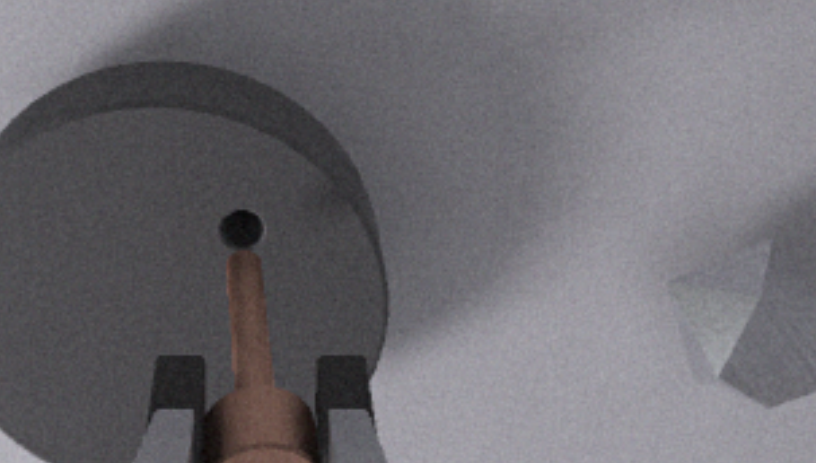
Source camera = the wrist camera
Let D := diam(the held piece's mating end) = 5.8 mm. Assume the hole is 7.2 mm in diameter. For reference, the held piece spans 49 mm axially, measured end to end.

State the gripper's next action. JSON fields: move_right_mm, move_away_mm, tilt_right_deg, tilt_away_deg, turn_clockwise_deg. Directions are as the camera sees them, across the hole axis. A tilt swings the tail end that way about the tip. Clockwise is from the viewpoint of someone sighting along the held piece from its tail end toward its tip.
{"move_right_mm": -0.4, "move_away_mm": -2.7, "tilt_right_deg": -4, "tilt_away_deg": -9, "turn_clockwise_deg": 0}

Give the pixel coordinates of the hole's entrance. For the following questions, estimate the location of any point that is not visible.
(242,230)

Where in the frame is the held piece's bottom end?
(243,264)

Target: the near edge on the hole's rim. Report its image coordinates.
(243,211)

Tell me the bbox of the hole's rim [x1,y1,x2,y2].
[221, 211, 263, 249]

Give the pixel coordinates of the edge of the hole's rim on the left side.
(221,229)

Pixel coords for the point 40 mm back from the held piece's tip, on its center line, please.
(259,439)

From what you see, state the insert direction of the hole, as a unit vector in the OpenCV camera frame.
[0.00, -0.42, 0.91]

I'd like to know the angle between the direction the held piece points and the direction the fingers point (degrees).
9.5°

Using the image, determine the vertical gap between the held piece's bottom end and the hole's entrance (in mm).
7.1 mm

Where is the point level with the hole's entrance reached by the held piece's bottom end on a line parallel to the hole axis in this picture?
(244,244)
